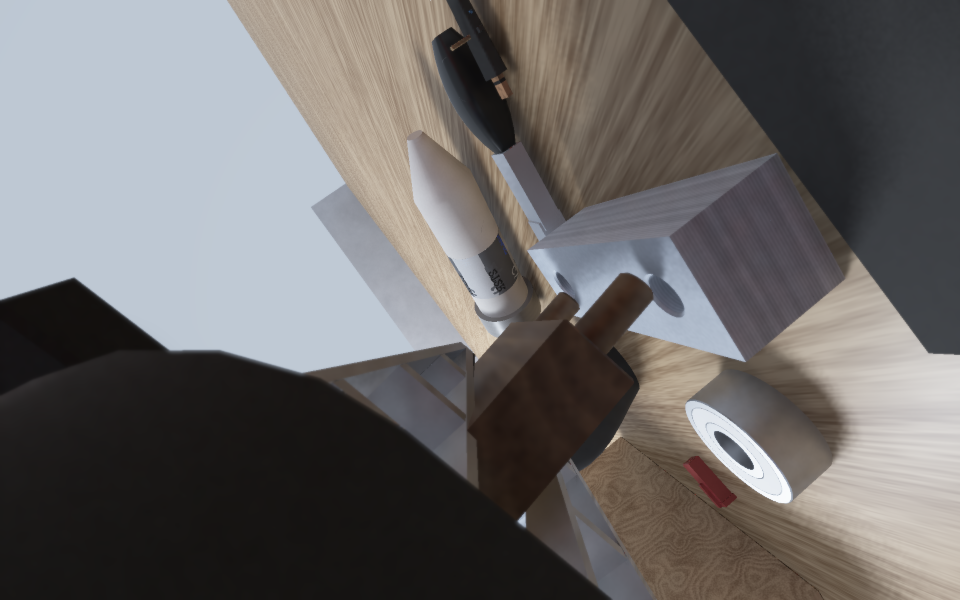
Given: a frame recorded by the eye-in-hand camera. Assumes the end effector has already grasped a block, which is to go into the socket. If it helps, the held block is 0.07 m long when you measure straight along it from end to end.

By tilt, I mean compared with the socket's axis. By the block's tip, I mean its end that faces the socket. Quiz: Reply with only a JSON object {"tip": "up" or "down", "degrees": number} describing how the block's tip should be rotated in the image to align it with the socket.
{"tip": "down", "degrees": 11}

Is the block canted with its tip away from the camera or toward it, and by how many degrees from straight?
Tip toward the camera, 4°
